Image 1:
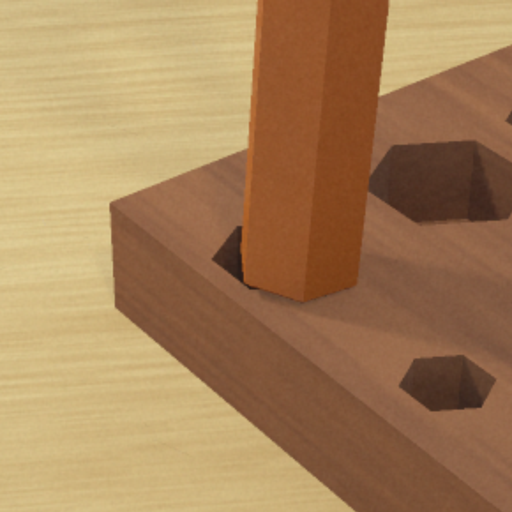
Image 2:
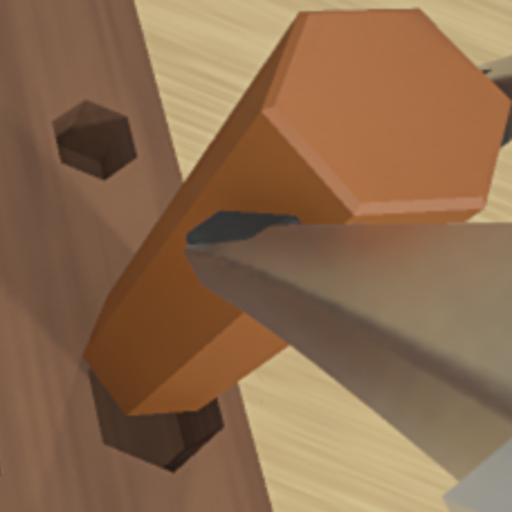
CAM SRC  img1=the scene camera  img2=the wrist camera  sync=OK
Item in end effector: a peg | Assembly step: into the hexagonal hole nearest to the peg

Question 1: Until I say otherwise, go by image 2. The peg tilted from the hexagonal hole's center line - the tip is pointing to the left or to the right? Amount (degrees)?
4° right
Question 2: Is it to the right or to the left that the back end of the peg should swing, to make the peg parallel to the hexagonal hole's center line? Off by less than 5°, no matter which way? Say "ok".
ok
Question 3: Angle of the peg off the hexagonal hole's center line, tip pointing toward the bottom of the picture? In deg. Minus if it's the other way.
-1
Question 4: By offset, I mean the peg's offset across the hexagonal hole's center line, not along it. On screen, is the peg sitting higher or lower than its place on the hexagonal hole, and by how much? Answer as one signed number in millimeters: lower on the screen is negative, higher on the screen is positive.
+10 mm
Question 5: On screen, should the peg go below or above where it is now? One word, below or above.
below
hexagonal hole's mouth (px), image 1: [275, 254]
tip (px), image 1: [297, 270]
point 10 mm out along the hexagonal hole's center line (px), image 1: [276, 220]
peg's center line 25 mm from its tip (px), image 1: [306, 177]
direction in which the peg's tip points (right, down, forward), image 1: [-0.04, 0.77, 0.64]
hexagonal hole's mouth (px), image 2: [156, 398]
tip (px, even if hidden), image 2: [150, 352]
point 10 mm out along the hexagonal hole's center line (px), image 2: [171, 386]
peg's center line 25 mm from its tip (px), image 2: [183, 318]
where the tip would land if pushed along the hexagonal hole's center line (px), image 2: [148, 353]
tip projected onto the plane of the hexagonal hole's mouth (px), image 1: [297, 274]
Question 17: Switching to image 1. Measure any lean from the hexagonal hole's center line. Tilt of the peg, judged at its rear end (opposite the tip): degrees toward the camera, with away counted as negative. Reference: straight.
-3°
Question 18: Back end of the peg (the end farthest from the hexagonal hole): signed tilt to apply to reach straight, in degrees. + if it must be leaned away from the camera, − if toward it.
-3°
